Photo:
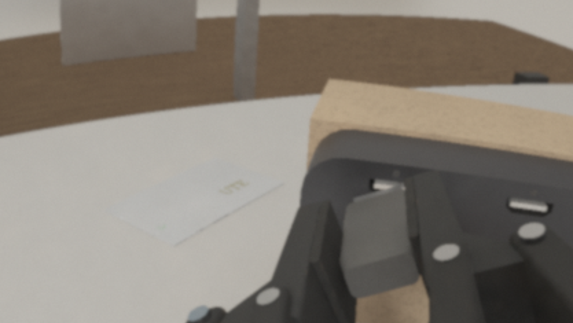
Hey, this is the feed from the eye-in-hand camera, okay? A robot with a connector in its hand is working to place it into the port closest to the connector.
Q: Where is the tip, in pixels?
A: [379, 197]
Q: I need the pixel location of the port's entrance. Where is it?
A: [393, 189]
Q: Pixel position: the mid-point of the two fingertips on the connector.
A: [380, 228]
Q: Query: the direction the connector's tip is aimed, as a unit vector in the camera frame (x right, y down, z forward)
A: [-0.02, -0.45, 0.89]
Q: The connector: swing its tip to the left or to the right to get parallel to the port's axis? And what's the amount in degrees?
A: Right, 3 deg
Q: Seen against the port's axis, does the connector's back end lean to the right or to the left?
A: Right
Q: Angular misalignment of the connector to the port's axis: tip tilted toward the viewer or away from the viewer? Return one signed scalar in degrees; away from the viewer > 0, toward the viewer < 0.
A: 5
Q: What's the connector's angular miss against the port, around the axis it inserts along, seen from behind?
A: 24 degrees counterclockwise
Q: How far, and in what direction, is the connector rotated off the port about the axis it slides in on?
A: 24 degrees counterclockwise
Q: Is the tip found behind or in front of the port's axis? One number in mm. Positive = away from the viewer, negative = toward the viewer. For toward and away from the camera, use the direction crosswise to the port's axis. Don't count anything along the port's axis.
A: 3
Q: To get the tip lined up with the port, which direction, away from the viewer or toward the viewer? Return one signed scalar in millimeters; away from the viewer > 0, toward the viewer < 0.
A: -3
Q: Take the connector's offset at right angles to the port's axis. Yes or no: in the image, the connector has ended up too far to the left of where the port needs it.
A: Yes
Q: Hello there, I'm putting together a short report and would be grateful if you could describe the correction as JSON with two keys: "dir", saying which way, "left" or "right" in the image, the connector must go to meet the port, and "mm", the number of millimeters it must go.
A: {"dir": "right", "mm": 4}
